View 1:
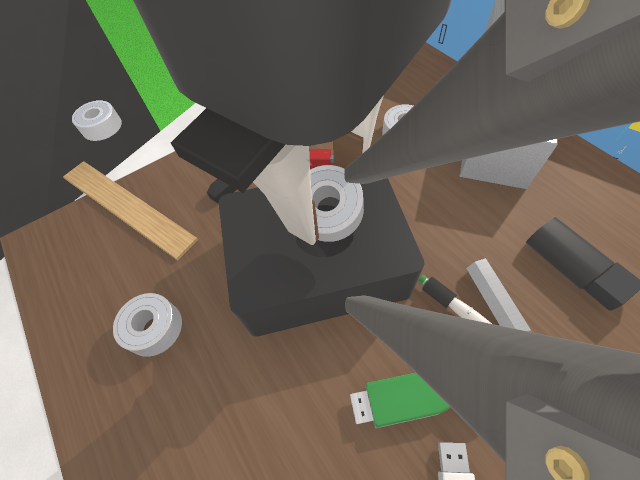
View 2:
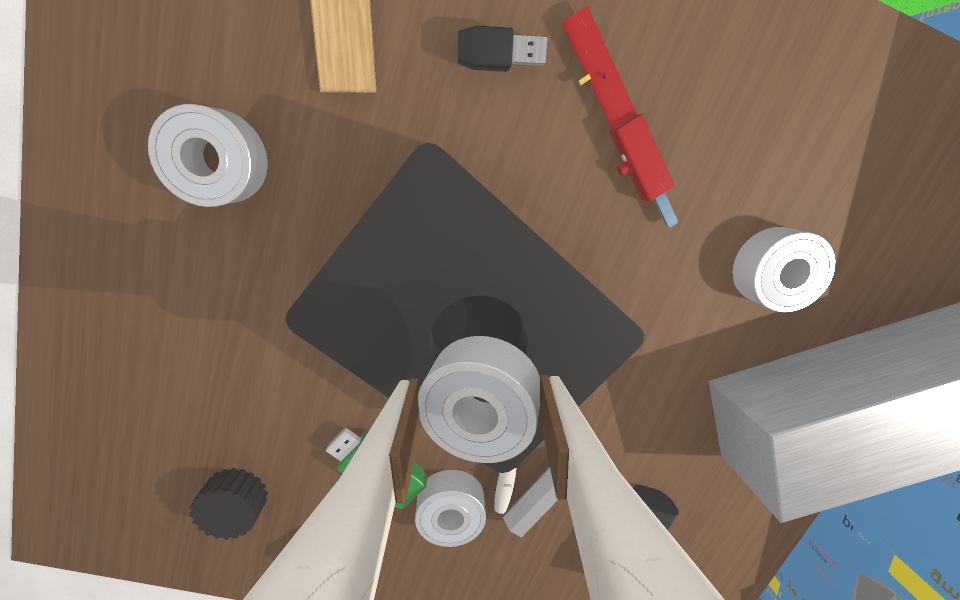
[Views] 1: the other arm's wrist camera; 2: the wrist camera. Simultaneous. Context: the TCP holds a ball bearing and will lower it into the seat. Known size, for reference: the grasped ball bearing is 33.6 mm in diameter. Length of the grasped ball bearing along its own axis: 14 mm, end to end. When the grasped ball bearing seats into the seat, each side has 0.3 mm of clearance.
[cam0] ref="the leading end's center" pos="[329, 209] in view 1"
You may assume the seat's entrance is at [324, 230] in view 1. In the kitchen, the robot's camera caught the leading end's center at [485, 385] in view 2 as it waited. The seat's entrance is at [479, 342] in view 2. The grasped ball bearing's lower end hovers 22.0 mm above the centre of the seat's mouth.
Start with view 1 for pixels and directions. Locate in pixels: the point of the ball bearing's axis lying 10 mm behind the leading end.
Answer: [327, 201]
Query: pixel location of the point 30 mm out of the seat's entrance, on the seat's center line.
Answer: [321, 196]
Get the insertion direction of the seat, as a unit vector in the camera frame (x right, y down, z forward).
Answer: [0.06, 0.51, 0.86]
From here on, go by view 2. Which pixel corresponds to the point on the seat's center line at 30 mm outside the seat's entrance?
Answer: [485, 386]
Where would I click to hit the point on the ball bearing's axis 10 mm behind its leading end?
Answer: [478, 405]
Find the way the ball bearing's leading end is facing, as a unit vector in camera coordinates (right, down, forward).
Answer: [0.21, -0.40, 0.89]
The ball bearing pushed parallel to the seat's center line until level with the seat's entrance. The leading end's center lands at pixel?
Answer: [481, 353]
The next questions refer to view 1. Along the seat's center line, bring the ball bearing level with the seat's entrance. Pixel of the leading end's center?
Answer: [331, 232]
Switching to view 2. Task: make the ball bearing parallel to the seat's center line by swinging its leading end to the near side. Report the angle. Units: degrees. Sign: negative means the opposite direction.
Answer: -3.4
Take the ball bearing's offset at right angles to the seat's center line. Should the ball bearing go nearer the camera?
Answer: Yes
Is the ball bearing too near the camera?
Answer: No
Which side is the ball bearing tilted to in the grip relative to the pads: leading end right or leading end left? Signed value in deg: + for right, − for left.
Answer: 12.3
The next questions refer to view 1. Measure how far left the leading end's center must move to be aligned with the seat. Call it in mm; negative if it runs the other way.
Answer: 4
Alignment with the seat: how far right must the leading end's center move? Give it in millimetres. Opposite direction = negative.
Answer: -4
